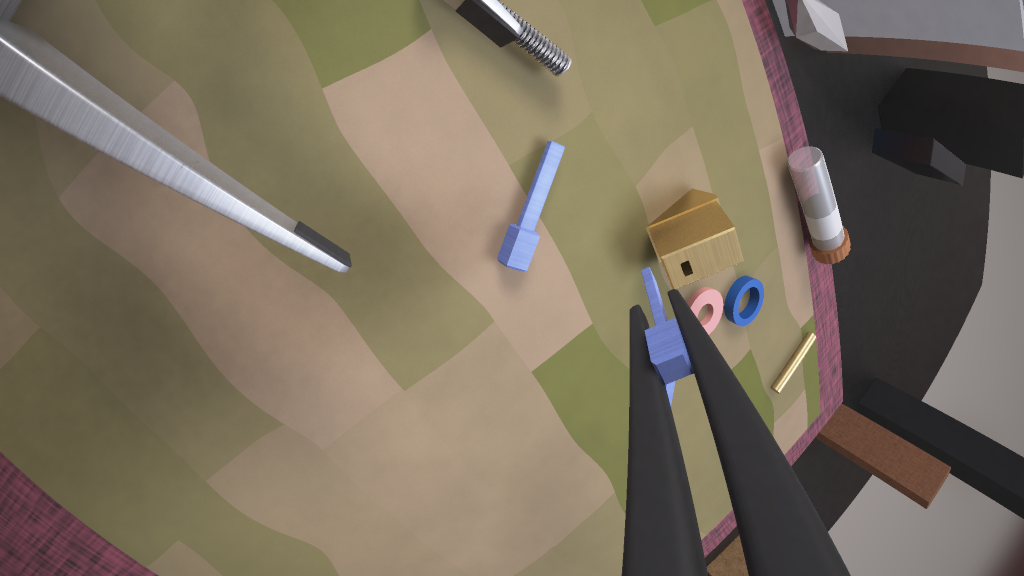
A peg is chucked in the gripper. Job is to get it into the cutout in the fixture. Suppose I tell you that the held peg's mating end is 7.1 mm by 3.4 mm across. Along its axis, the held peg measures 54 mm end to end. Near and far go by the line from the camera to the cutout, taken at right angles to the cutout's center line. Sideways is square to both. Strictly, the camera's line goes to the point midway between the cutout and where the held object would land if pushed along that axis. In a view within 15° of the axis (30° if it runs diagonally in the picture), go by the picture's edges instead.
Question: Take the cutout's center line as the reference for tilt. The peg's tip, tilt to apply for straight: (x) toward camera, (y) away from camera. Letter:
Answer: x
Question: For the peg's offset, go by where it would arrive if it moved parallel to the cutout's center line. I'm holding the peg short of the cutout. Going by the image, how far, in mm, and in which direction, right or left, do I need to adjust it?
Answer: 15.7 mm, right
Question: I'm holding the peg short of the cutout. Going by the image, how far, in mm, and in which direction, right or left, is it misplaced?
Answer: 15.7 mm, left
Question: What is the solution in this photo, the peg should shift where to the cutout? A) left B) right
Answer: B
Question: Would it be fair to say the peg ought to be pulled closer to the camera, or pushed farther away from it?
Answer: pushed
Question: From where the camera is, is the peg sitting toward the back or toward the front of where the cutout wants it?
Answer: front
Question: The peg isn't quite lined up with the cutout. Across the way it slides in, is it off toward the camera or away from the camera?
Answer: toward
